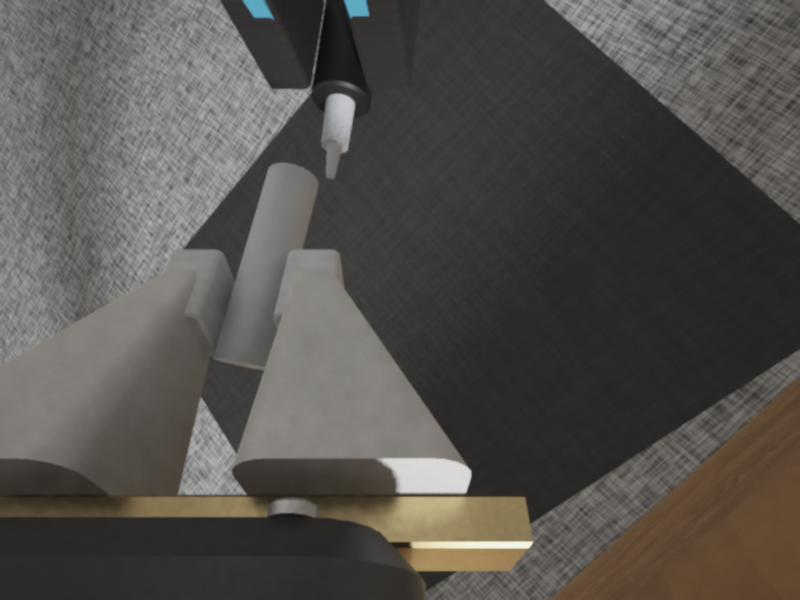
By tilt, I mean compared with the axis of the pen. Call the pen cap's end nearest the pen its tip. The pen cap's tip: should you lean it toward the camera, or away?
toward
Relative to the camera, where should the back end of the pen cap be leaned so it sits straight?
Away from the camera
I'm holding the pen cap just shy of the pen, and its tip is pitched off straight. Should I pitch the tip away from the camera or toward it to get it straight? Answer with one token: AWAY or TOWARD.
TOWARD
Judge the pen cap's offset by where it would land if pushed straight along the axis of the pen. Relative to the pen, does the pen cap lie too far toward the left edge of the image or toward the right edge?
It lies too far toward the left edge.
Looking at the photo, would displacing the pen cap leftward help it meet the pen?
No
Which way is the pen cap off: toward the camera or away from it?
Away from the camera, 2.1 mm.
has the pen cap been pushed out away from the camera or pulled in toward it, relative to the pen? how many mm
pushed out away from the camera, 2.1 mm
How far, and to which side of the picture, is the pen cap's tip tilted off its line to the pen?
5° to the right
